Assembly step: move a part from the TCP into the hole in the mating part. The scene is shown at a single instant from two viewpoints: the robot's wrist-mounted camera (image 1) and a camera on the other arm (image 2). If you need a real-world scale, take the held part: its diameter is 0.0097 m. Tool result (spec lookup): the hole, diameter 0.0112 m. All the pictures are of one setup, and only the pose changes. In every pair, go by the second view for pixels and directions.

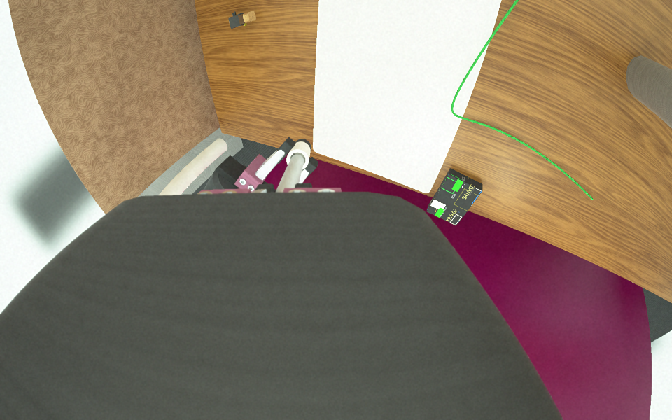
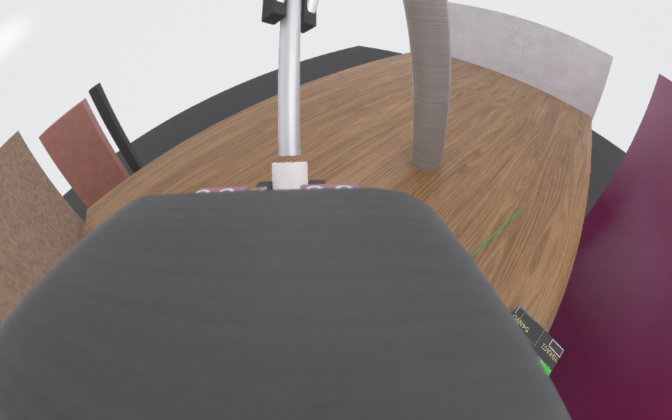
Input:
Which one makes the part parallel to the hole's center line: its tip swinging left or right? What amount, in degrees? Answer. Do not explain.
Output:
0°

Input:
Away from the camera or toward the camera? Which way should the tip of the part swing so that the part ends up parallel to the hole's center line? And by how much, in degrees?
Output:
0°

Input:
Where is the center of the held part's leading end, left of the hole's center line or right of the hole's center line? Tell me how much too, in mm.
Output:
0.0 mm

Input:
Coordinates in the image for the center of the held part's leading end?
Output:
(289, 155)

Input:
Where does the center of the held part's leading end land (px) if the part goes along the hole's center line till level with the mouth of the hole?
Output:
(289, 162)

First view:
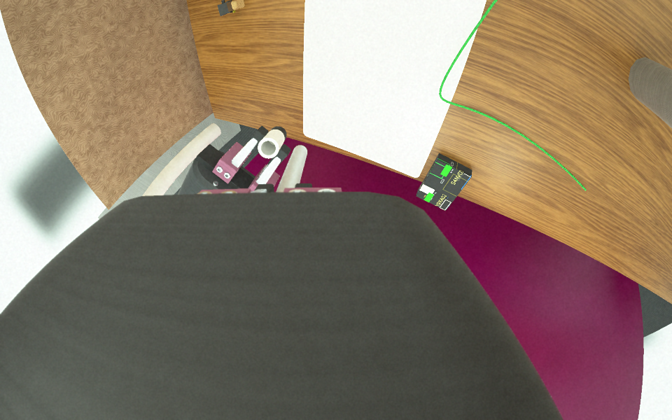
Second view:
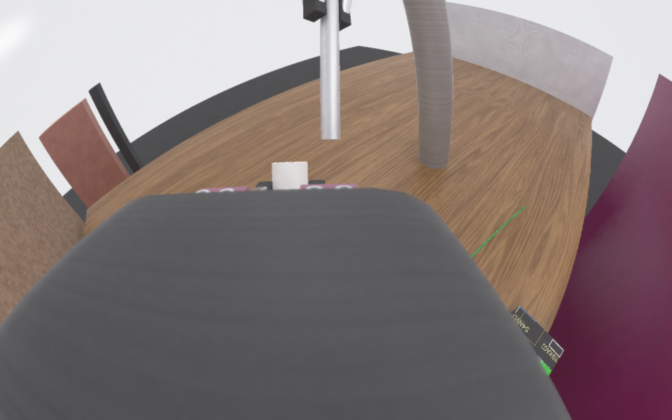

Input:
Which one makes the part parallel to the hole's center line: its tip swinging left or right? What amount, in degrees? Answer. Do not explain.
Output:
0°

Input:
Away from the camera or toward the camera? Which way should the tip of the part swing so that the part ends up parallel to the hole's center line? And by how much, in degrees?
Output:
Toward, 3°

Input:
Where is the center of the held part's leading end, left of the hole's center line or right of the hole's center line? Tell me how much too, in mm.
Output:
Right, 19.2 mm

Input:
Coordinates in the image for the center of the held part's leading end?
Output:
(330, 139)

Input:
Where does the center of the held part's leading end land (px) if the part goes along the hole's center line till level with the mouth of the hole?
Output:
(331, 160)

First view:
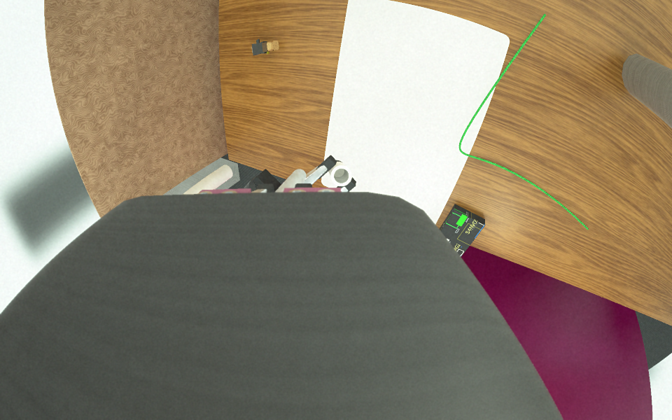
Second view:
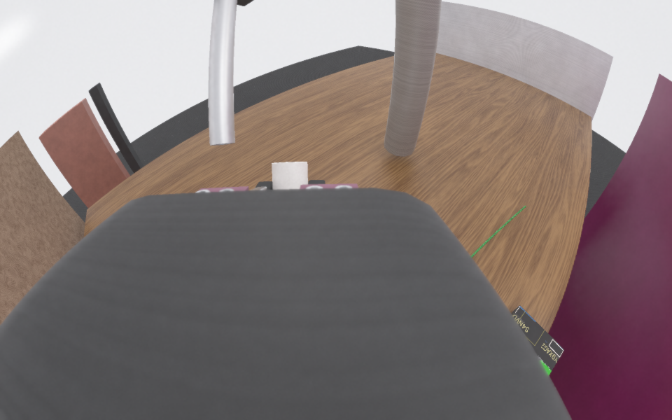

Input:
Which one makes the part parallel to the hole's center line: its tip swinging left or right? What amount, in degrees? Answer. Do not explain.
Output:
Left, 2°

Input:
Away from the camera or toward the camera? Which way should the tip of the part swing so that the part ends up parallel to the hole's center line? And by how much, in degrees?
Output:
Toward, 1°

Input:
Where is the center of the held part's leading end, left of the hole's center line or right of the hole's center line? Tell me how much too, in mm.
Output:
Left, 26.8 mm

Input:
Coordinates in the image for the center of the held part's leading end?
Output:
(222, 144)

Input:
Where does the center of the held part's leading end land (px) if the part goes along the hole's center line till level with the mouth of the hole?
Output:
(223, 167)

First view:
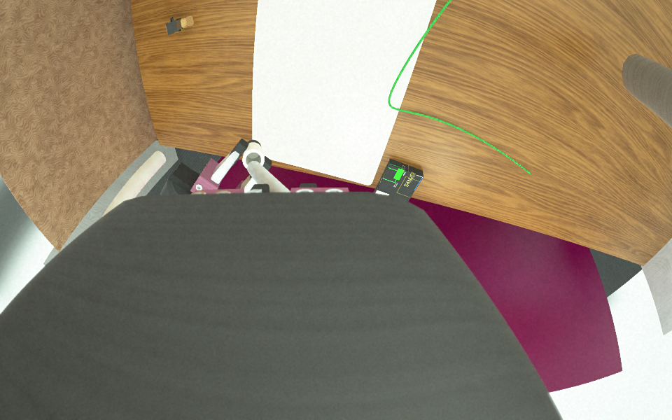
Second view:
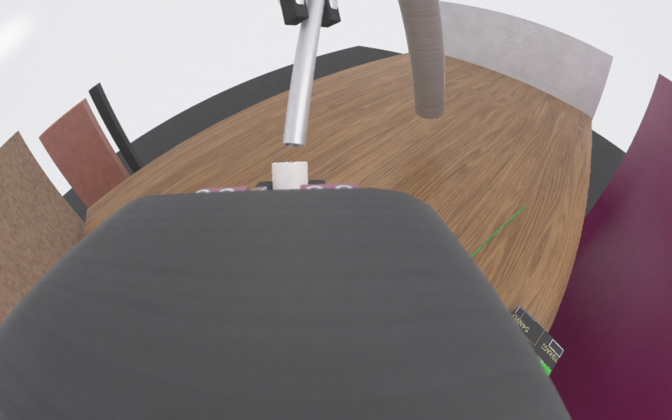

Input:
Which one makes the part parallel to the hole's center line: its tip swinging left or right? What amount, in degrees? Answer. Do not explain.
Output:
Right, 7°

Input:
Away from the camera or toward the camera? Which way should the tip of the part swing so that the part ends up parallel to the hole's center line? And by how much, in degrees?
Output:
Away, 7°

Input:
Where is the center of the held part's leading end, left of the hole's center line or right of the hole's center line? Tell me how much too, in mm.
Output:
Right, 2.1 mm

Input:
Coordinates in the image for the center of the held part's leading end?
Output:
(294, 145)

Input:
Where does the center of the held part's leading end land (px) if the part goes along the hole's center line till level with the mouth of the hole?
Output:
(294, 162)

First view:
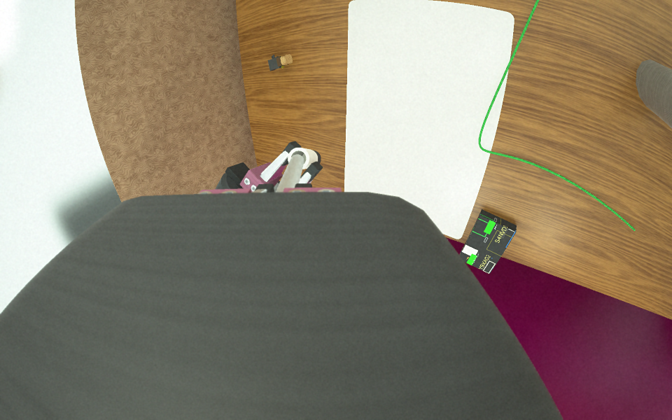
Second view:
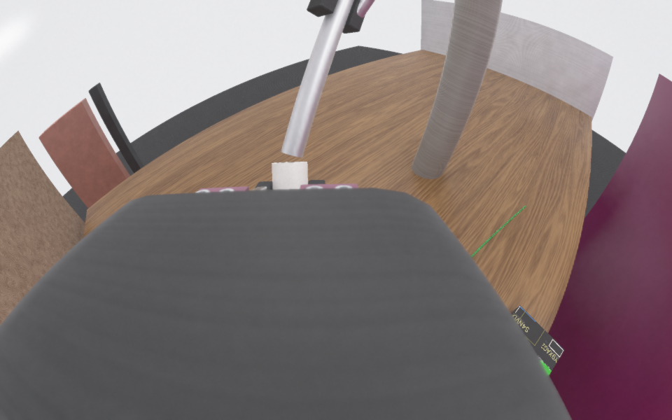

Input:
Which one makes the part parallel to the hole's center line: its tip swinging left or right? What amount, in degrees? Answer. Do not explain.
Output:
Right, 17°

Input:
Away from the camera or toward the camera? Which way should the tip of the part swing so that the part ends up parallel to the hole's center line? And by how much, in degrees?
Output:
Toward, 6°

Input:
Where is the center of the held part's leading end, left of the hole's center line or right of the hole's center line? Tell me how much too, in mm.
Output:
Right, 1.1 mm

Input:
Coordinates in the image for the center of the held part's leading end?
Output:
(291, 154)

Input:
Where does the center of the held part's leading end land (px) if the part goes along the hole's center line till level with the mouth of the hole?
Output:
(292, 162)
